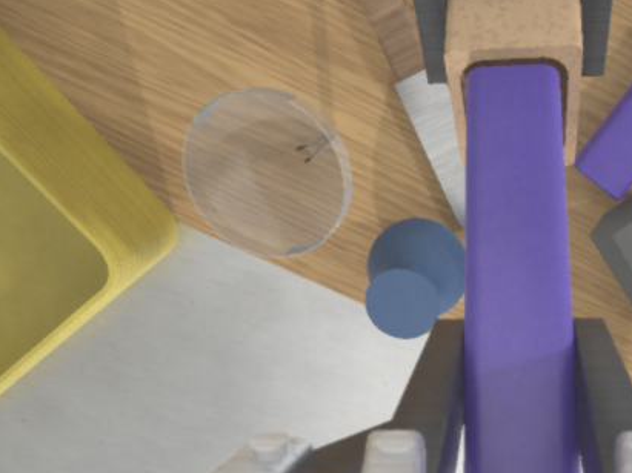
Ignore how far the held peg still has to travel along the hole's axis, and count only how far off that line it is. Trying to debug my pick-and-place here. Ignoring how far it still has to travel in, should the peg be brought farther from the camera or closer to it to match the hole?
Farther

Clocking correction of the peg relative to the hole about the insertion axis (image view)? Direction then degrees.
CCW 1.7 deg

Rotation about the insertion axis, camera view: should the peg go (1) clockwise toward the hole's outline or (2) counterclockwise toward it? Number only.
2

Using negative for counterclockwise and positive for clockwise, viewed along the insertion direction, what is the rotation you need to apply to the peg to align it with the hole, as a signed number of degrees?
-1.7°

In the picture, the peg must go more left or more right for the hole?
More right

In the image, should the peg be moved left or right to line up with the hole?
Right

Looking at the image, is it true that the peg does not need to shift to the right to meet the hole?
No

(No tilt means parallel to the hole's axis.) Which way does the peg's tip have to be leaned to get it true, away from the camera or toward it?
Away

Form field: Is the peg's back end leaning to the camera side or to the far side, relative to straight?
The back end leans 2.2° to the far side.
